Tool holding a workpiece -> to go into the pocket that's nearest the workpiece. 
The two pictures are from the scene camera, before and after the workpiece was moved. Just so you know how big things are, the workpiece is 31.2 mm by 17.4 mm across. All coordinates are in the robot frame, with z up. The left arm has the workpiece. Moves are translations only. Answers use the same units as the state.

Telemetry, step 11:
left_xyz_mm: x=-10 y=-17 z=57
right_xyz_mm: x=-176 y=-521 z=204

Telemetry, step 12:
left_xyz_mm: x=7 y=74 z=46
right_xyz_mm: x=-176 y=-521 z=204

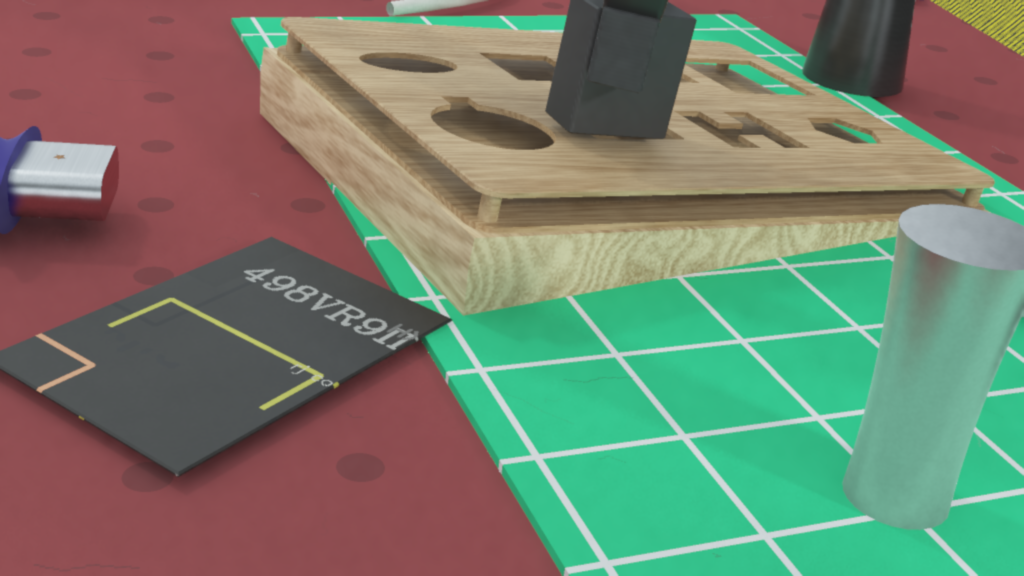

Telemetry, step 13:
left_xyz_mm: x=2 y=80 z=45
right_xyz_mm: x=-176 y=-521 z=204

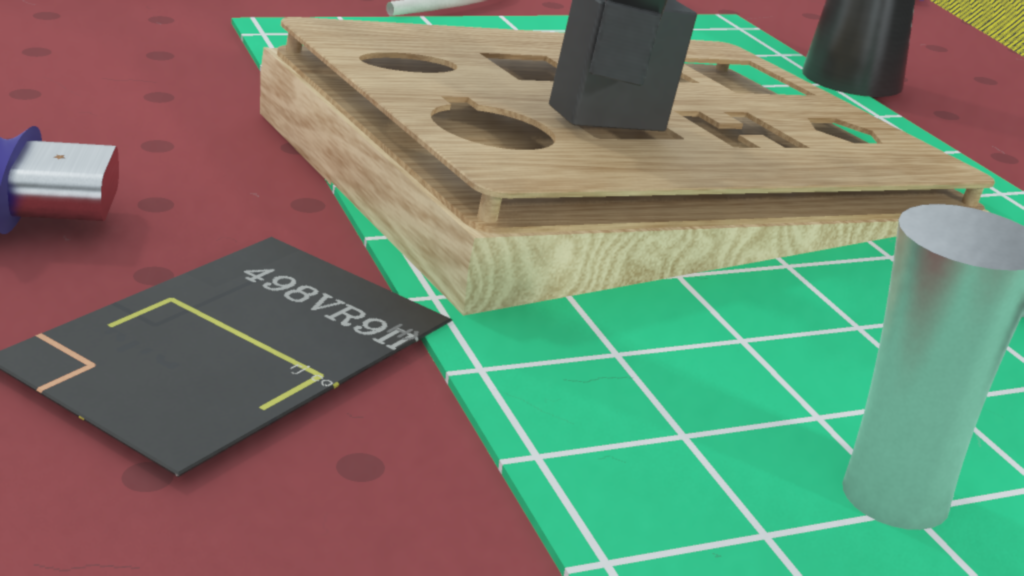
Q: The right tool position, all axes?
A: x=-176 y=-521 z=204
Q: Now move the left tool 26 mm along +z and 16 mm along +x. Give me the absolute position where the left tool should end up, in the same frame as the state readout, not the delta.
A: x=18 y=80 z=71
